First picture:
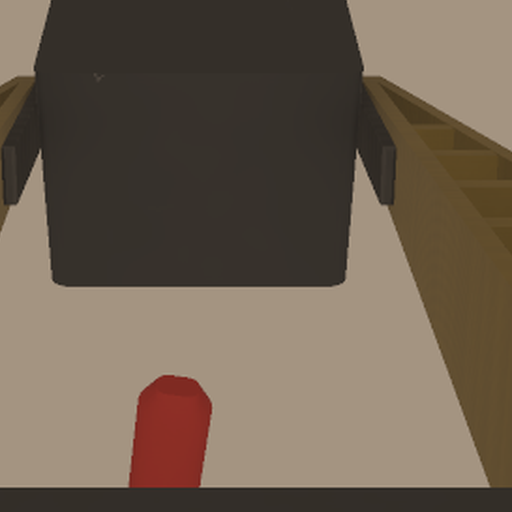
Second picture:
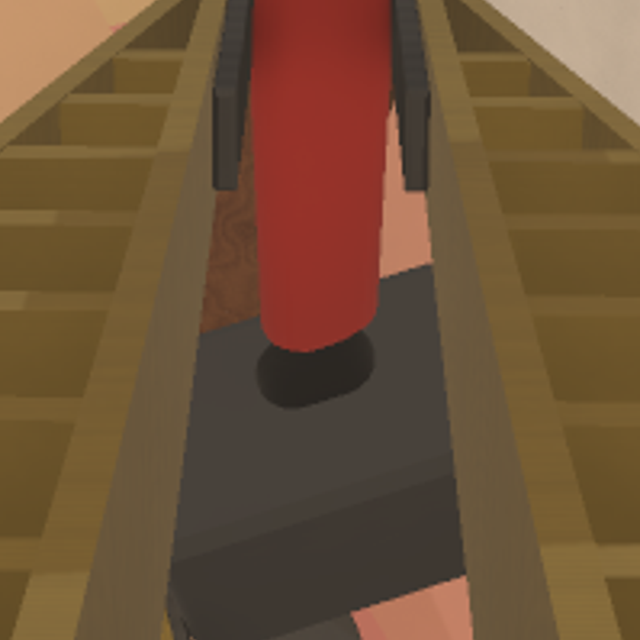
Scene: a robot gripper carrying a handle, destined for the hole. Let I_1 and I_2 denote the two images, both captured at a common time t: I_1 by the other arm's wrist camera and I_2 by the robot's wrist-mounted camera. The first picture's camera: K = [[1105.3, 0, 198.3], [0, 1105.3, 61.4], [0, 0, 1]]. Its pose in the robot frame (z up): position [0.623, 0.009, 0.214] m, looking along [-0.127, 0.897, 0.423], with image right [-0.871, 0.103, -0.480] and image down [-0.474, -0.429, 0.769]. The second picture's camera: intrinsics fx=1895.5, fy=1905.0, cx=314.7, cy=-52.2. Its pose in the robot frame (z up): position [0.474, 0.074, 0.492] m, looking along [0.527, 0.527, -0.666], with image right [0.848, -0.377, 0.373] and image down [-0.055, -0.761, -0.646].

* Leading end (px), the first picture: (177, 385)
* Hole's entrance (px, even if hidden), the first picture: (182, 222)
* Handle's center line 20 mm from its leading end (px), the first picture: (166, 469)
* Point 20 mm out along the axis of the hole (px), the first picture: (182, 317)
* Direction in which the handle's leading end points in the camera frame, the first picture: [0.11, -0.87, -0.49]
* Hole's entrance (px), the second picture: (315, 365)
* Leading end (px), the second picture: (319, 328)
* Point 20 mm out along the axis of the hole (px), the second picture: (297, 289)
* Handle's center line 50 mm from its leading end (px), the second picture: (321, 53)
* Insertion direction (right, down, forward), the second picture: [0.10, 0.59, 0.80]
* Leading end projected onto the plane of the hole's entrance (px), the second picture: (342, 429)
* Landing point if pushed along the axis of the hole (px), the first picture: (175, 257)
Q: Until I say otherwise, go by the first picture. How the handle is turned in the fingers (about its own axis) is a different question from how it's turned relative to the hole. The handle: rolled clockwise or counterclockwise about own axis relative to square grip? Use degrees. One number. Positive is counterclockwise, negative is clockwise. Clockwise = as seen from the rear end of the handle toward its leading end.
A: 21
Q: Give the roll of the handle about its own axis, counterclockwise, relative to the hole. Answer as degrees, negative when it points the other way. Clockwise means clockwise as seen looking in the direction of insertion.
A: 5
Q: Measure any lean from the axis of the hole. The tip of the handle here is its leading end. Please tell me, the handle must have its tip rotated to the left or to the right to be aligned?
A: To the left.
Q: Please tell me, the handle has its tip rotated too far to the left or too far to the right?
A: Too far to the right.
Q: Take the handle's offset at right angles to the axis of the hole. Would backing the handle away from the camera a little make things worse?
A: No
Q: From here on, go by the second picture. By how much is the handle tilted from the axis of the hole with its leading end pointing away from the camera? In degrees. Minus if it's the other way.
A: 0
